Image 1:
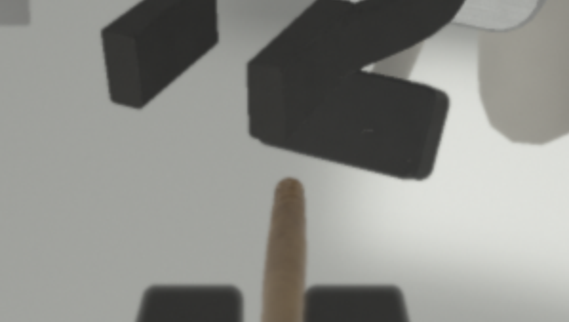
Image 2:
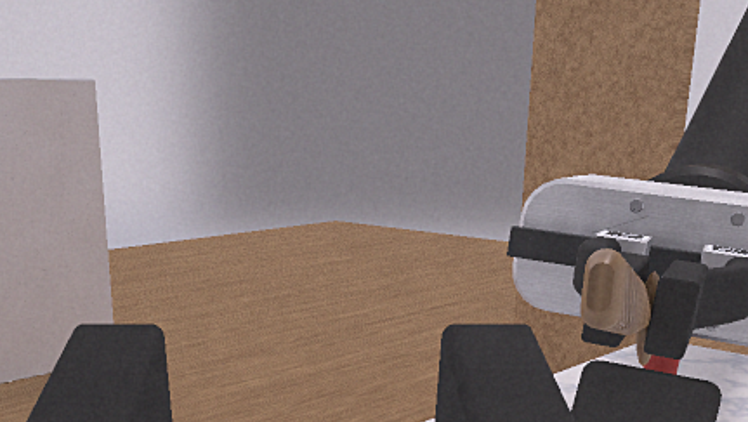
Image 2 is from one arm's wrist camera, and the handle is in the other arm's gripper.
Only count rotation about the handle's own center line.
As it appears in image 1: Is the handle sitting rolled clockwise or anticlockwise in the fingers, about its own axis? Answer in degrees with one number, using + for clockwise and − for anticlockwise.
6
